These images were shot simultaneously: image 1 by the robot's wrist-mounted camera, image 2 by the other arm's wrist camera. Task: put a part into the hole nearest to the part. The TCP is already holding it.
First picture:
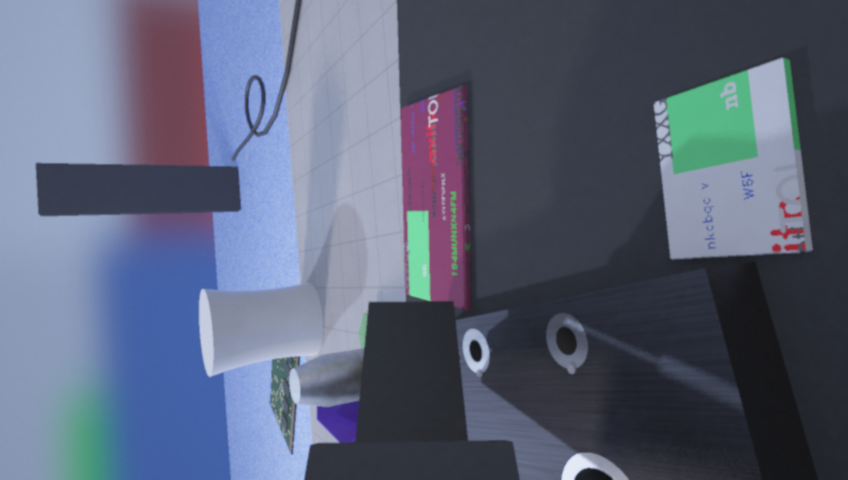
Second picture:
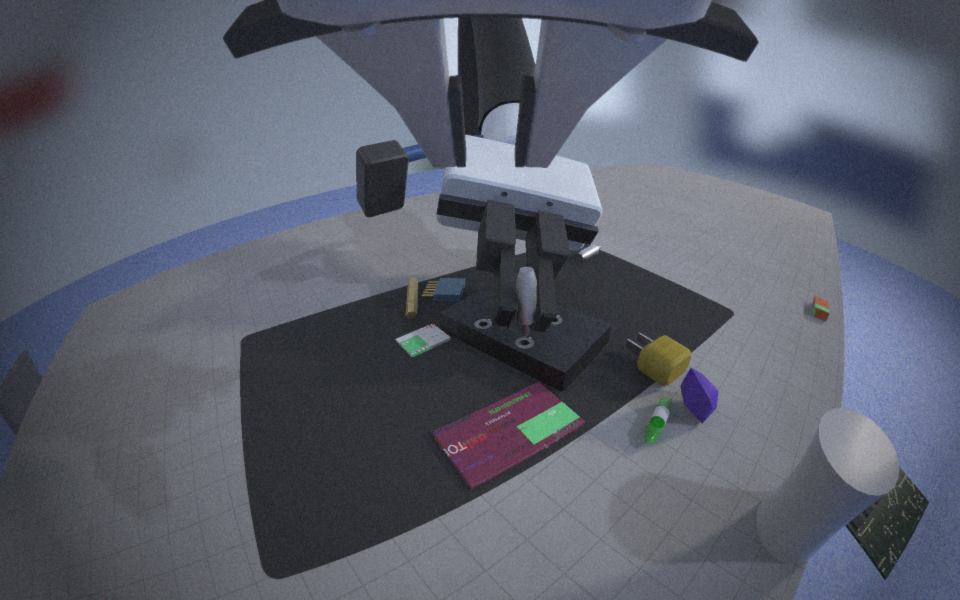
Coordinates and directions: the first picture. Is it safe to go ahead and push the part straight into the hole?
Yes. It's lined up and straight, so push it straight in.
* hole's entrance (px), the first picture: (475,350)
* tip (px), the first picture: (456,356)
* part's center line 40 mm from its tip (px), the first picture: (310,383)
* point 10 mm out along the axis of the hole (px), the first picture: (444,357)
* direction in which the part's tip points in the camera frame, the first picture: [0.86, -0.04, 0.52]
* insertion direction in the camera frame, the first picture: [0.86, -0.05, 0.51]
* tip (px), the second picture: (525,334)
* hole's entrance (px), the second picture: (524,342)
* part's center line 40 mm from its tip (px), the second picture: (526,275)
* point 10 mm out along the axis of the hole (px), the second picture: (525,329)
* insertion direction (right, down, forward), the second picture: [0.02, 0.87, 0.49]
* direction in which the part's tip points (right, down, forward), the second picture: [0.04, 0.87, 0.49]
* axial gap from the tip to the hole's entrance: 6.1 mm
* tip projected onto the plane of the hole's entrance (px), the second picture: (525,342)
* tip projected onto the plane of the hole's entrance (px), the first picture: (475,352)
